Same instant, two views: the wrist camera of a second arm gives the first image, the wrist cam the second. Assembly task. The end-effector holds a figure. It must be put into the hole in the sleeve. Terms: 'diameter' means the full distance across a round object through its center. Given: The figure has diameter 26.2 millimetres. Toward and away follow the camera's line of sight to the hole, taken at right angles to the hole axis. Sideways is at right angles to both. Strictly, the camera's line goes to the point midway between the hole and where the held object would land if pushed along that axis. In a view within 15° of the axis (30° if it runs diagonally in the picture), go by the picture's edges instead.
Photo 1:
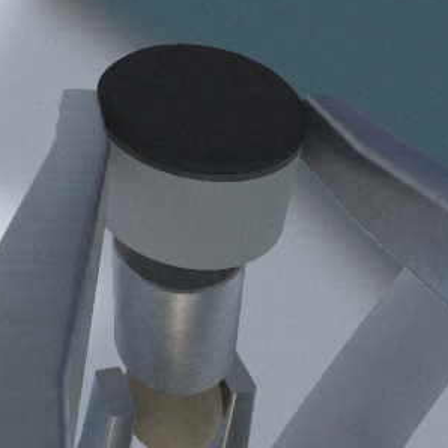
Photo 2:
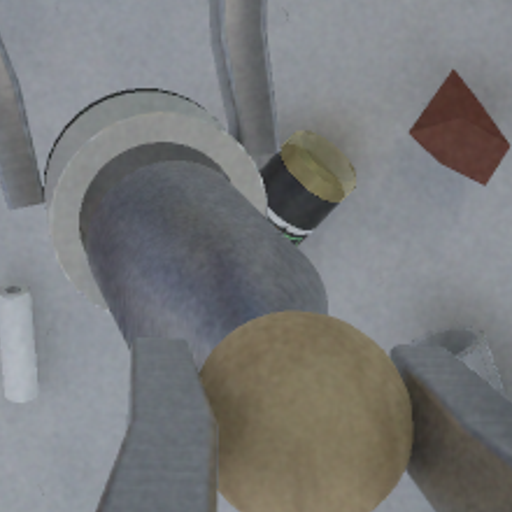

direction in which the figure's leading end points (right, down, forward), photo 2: [-0.15, -0.31, 0.94]
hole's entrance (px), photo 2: (159, 220)
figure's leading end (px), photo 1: (178, 235)
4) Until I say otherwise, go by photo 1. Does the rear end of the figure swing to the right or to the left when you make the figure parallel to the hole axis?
left
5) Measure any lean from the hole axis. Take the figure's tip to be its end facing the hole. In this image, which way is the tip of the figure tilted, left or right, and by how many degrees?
Left, 4 degrees
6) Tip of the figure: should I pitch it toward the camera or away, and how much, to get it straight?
Away, 5°
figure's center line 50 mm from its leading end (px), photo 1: (171, 384)
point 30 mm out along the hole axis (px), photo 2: (191, 284)
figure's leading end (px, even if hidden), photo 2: (168, 239)
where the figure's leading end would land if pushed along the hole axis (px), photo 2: (159, 221)
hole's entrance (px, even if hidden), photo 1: (184, 196)
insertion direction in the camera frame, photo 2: [-0.05, -0.26, 0.96]
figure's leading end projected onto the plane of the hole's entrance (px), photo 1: (184, 196)
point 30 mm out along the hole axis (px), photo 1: (168, 307)
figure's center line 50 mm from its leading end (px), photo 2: (281, 395)
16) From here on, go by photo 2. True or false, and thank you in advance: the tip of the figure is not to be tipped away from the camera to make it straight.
False
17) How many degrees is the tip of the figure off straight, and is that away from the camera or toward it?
5°, toward the camera
